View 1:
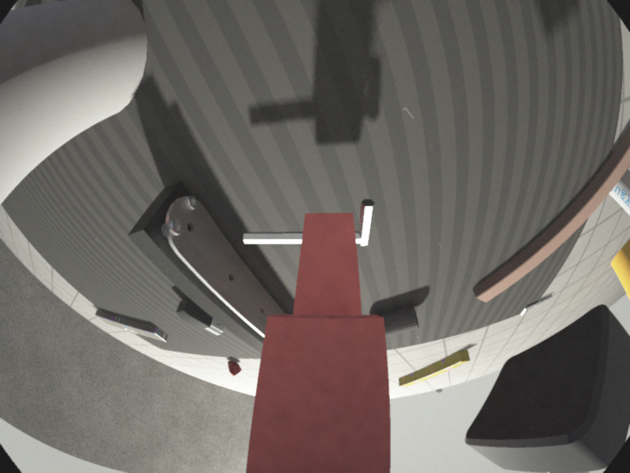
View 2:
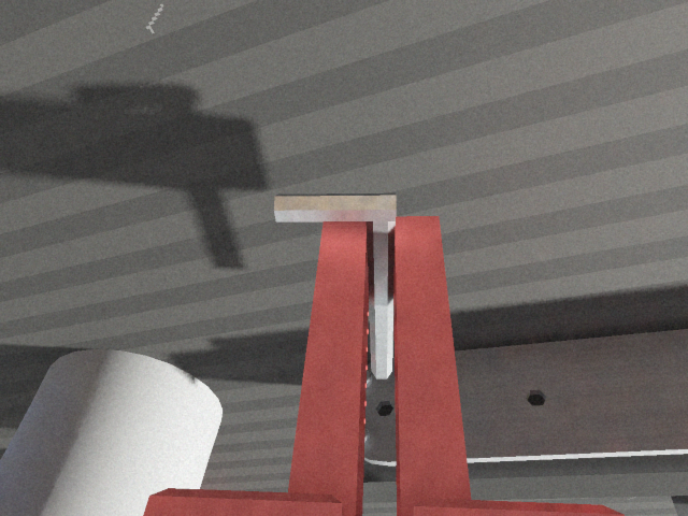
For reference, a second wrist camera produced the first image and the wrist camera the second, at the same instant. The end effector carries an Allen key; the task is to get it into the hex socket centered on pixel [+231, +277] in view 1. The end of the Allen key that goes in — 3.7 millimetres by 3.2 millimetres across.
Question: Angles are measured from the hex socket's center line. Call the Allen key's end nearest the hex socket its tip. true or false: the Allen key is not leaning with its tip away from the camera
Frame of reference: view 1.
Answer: true
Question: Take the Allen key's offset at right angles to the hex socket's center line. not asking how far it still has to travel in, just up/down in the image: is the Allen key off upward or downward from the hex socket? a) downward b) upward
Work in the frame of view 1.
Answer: b
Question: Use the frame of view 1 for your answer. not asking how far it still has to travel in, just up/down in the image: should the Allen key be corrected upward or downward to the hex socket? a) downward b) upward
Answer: a
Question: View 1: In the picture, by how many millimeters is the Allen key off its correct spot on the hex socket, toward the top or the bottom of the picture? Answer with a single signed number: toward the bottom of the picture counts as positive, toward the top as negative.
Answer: -14 mm
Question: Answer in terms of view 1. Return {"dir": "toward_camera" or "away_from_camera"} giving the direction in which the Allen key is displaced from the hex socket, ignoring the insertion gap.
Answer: {"dir": "toward_camera"}
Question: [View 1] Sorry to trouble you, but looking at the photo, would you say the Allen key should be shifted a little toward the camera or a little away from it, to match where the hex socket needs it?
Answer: away
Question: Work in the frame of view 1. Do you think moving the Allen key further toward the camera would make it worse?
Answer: Yes
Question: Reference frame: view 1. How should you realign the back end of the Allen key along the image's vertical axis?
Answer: Tilt it up
